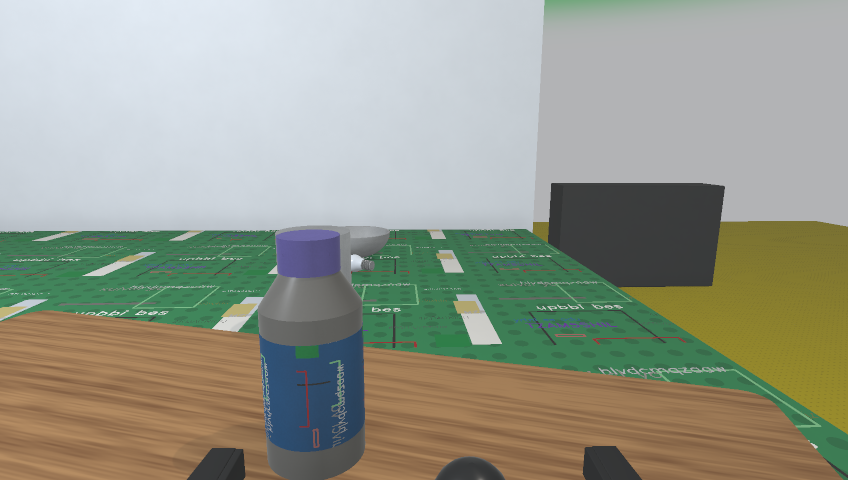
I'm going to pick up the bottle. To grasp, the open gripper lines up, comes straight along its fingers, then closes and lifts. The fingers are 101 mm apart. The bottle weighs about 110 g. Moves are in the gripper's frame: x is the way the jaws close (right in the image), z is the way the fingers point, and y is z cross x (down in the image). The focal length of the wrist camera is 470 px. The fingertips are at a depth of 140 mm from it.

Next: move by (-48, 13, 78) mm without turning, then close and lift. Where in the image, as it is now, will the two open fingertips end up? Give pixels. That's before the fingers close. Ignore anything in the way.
(203, 376) and (421, 375)

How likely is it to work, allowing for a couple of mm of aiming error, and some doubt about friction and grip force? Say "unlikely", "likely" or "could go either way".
likely
